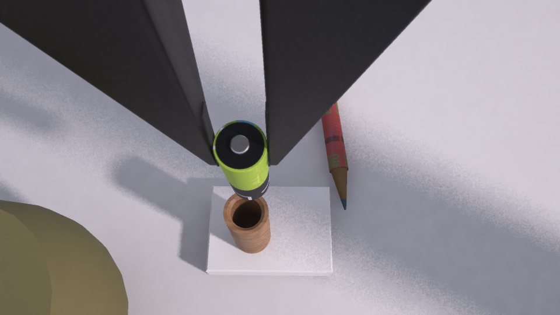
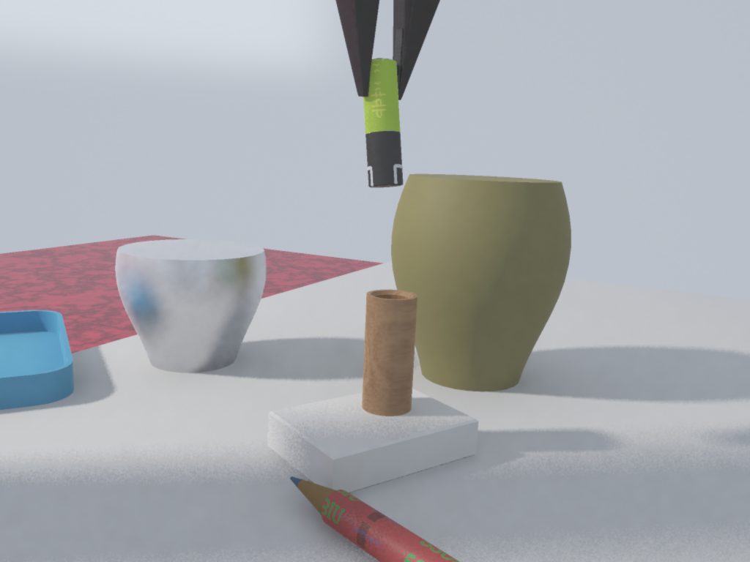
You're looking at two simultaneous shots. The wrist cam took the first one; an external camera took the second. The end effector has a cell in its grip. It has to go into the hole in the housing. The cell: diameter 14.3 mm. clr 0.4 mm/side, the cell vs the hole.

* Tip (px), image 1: (250, 181)
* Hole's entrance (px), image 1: (245, 211)
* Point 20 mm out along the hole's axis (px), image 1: (242, 199)
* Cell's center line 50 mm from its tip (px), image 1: (239, 145)
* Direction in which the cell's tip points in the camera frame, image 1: [-0.01, 0.24, 0.97]
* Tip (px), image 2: (385, 186)
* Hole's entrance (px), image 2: (392, 294)
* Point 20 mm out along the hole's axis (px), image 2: (394, 248)
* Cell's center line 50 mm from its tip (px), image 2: (378, 62)
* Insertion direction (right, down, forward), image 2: [-0.04, 0.98, 0.19]
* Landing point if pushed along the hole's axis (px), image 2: (381, 295)
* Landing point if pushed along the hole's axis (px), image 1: (256, 213)
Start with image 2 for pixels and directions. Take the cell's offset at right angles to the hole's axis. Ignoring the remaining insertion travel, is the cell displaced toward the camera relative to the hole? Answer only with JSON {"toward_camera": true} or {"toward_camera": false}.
{"toward_camera": true}
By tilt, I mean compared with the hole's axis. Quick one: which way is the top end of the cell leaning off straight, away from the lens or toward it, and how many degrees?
Away from the lens, 7°
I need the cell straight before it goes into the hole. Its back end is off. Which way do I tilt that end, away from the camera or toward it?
Toward the camera.
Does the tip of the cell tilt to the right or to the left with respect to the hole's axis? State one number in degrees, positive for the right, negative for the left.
6
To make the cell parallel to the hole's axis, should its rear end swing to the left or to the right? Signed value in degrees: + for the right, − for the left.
6
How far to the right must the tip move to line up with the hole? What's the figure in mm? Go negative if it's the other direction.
5
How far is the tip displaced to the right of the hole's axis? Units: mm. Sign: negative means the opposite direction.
-5
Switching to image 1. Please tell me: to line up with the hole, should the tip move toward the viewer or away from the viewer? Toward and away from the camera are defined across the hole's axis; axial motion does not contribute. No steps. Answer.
Away
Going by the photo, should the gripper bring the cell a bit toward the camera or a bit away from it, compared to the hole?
A bit away from the camera, 2 mm.
